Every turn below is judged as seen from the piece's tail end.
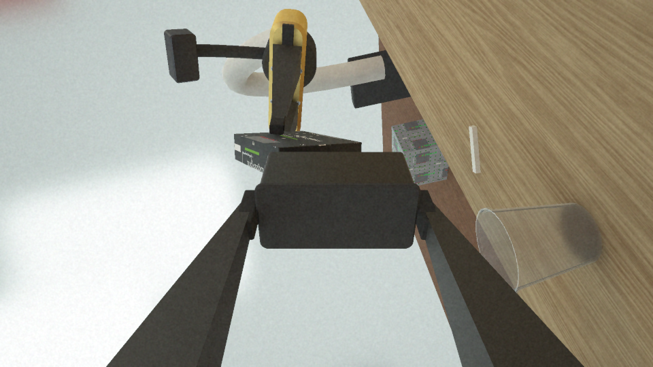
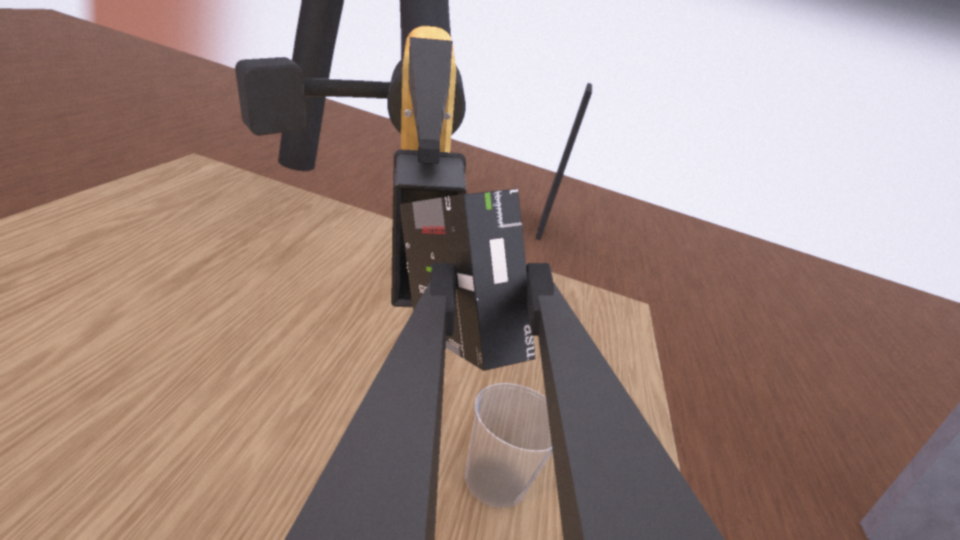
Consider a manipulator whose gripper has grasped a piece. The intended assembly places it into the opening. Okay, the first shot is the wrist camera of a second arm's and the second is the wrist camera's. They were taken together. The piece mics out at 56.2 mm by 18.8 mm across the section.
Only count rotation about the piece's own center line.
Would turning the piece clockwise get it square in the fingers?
yes

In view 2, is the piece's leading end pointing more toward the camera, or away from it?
away

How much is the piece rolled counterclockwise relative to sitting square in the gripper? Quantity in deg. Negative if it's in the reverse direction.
7
